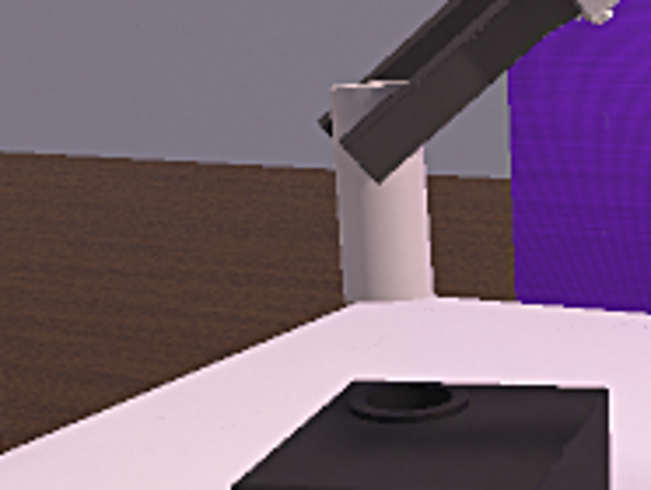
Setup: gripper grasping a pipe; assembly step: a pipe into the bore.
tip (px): (389, 298)
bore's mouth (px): (408, 398)
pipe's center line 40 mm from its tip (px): (376, 124)
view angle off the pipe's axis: 85°
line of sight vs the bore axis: 74°
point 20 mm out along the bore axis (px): (404, 314)
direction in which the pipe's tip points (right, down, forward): [0.06, 1.00, 0.05]
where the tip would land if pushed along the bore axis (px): (394, 398)
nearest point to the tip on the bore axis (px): (404, 298)
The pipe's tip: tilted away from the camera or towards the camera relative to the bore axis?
towards
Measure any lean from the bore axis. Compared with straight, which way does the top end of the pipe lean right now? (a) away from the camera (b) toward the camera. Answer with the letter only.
a
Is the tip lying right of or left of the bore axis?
left
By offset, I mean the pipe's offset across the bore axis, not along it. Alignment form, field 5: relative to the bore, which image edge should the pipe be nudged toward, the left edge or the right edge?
Right edge
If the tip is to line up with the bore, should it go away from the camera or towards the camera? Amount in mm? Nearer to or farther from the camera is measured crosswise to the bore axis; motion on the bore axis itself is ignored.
Can't tell exactly from this view: somewhere between 7 mm towards and 5 mm away. A closer look or another angle would help.
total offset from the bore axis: 3 mm
